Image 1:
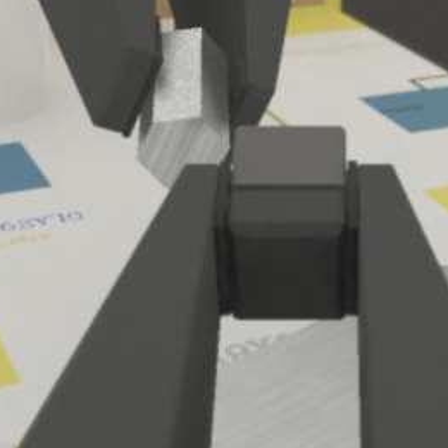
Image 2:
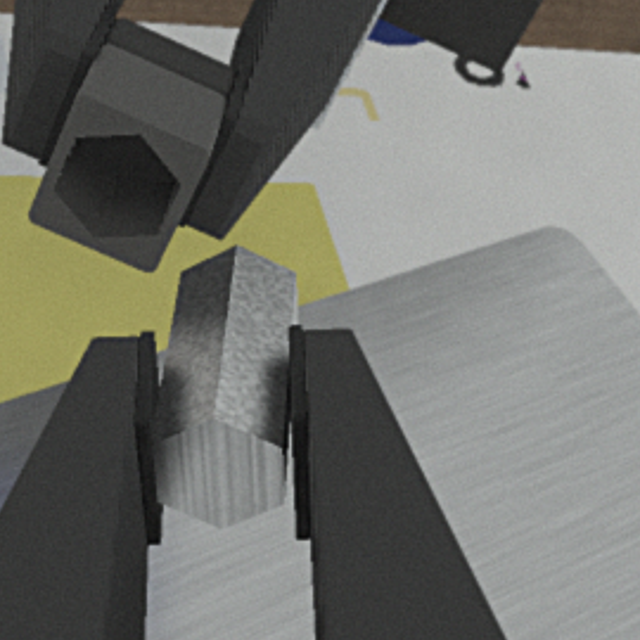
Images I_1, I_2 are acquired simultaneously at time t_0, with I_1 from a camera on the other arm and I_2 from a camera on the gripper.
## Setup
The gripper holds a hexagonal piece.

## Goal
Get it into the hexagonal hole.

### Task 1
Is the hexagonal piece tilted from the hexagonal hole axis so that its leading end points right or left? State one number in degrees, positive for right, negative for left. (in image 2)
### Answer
-4.4
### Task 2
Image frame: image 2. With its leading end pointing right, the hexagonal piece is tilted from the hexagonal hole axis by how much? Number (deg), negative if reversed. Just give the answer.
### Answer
-4.4
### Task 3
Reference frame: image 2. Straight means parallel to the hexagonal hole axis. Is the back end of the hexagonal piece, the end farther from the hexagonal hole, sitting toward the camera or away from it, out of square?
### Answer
Away from it
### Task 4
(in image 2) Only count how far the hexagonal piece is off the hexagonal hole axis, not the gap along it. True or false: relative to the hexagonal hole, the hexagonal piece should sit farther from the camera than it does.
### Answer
False
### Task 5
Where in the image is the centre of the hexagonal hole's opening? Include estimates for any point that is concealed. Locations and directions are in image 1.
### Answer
(291, 174)
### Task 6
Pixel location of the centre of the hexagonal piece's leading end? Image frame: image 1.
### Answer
(183, 153)
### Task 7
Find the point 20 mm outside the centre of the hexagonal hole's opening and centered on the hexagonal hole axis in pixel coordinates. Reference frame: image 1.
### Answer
(294, 104)
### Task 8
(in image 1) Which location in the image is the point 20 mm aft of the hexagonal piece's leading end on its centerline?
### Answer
(184, 91)
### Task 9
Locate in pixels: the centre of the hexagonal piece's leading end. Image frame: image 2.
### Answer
(239, 298)
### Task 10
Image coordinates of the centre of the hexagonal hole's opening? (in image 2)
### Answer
(116, 187)
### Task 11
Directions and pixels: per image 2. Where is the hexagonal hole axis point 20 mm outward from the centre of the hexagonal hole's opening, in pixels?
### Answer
(82, 273)
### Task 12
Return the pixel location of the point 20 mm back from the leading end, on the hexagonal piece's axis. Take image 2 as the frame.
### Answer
(226, 407)
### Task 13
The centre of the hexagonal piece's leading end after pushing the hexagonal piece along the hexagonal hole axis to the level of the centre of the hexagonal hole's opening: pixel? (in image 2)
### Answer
(248, 261)
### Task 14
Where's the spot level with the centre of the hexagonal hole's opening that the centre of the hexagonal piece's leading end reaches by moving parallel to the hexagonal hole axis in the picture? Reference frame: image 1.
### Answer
(177, 185)
